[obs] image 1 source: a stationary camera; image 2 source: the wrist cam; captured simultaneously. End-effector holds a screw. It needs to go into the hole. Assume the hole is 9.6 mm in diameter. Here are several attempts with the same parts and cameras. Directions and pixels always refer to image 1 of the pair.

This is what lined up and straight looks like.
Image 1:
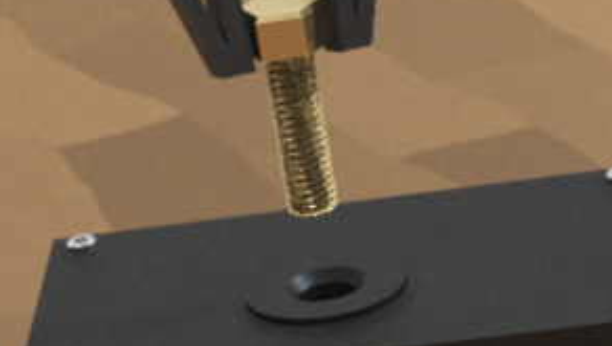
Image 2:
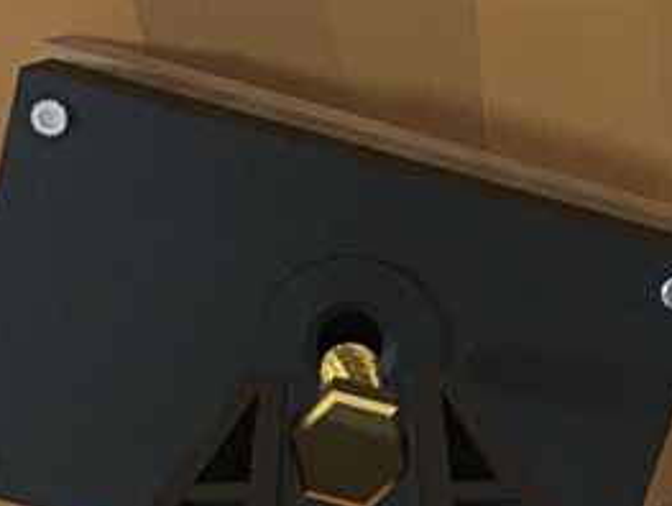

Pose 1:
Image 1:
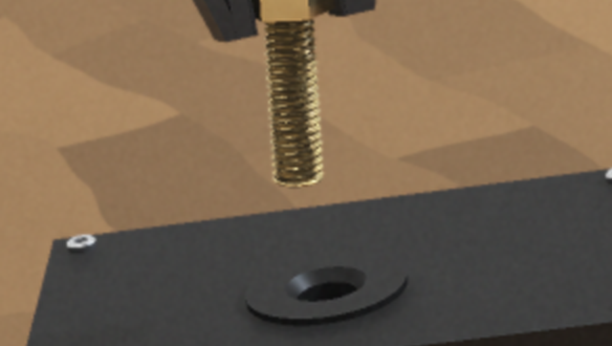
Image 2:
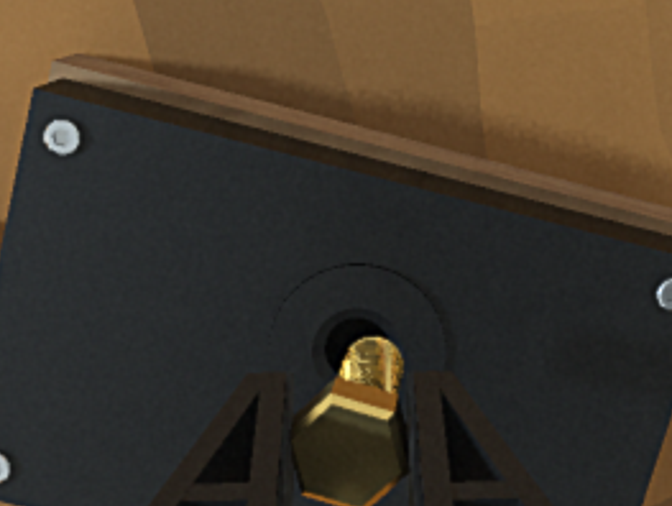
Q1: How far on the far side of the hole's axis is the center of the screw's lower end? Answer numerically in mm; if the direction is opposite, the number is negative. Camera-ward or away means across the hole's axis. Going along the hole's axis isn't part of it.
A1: -4
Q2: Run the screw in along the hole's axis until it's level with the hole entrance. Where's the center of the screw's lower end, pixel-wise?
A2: [316, 294]

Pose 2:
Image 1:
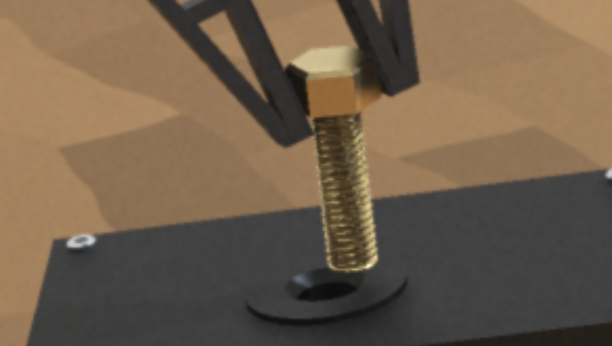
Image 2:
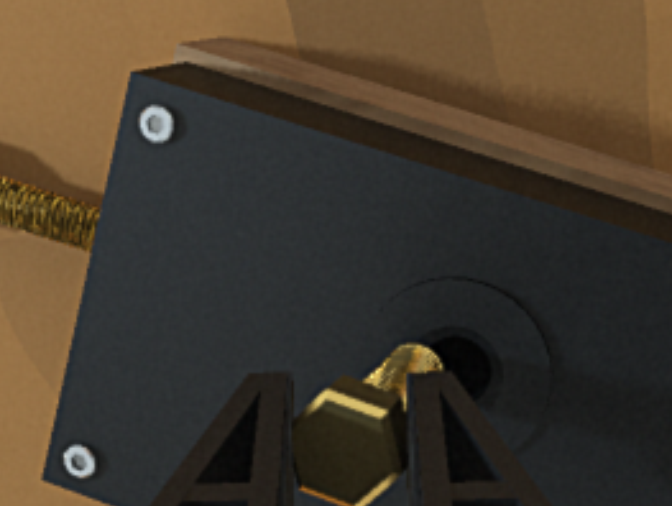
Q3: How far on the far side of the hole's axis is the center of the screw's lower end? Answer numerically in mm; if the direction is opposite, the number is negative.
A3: 0
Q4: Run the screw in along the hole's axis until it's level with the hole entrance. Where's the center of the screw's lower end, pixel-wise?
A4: [355, 278]

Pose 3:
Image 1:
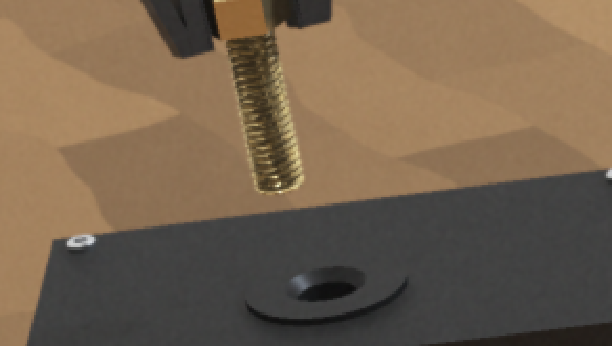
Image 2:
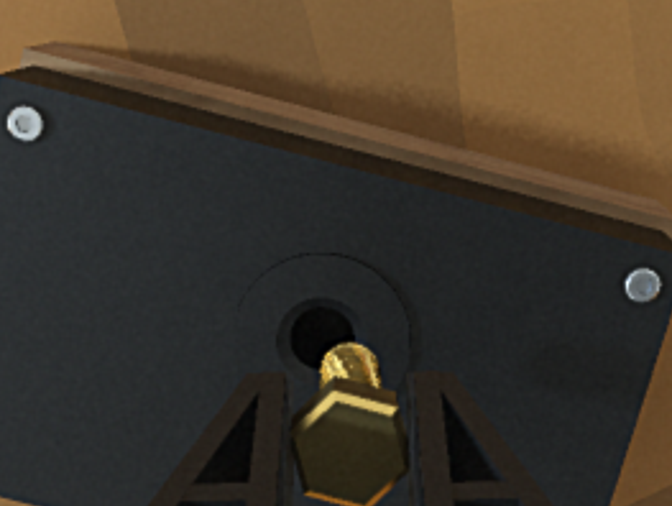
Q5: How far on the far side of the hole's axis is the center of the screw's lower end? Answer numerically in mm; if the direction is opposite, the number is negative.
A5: -1
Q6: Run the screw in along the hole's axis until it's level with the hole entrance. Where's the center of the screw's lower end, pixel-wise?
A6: [297, 292]

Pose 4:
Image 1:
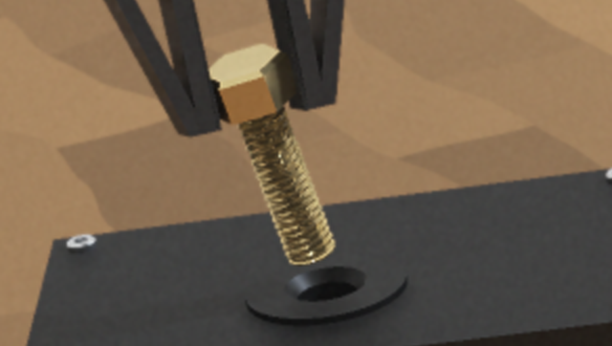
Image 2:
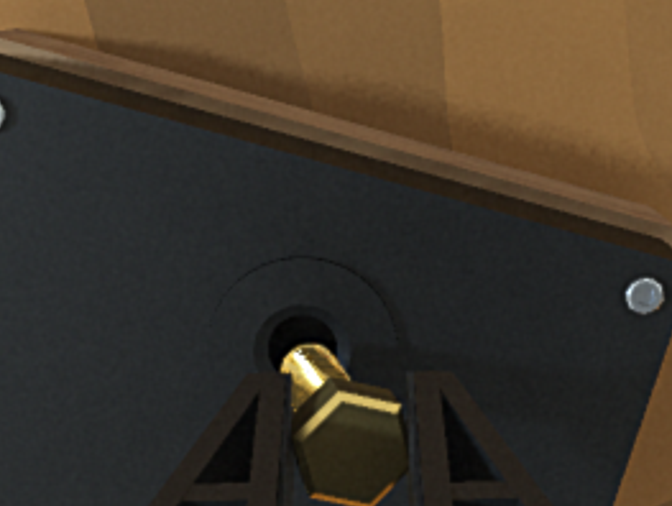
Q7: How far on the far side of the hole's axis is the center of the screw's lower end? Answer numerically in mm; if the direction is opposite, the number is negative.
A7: 1
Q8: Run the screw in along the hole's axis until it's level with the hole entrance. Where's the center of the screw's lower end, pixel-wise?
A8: [316, 282]

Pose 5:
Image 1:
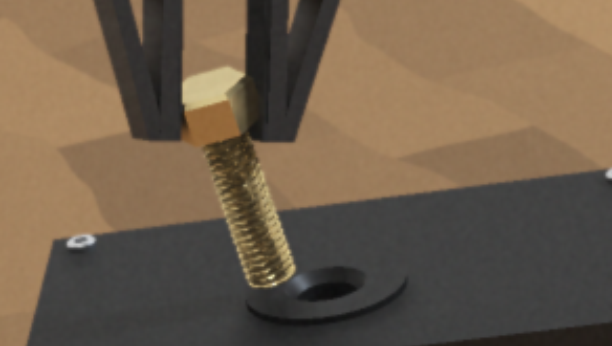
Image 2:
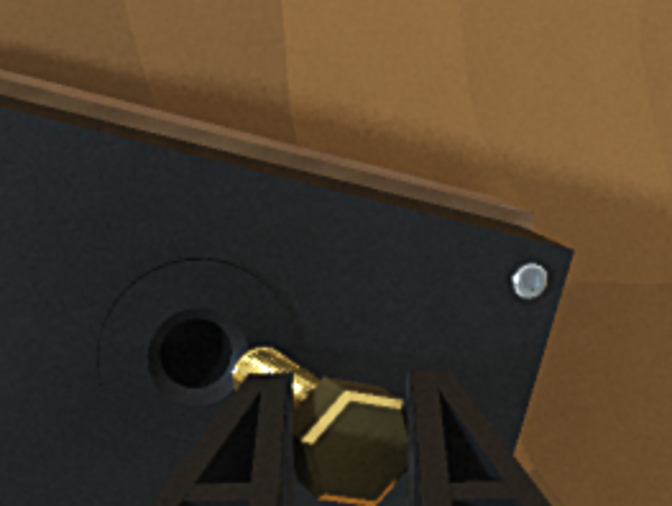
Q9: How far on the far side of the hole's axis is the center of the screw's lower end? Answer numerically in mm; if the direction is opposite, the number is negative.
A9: 1
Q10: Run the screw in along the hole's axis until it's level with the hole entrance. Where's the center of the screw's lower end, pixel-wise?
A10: [274, 289]
